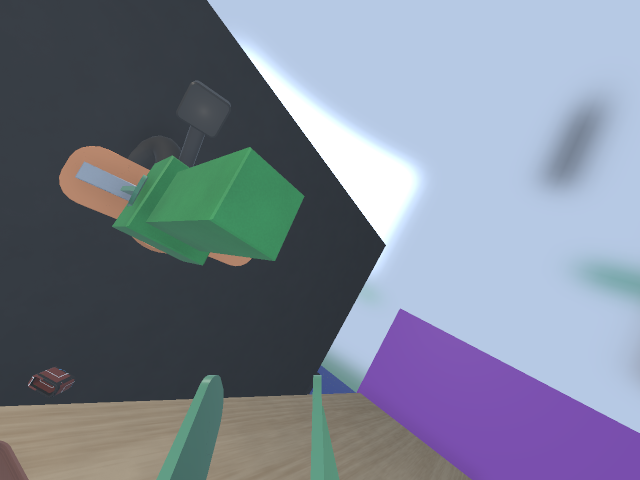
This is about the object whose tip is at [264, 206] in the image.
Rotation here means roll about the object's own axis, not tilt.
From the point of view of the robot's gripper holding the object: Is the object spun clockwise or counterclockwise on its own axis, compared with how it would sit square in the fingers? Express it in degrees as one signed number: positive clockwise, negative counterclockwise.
-4
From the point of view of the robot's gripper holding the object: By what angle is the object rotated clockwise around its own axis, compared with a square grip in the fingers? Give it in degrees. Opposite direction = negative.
-4
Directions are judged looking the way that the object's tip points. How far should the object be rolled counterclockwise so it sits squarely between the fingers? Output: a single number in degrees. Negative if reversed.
-4
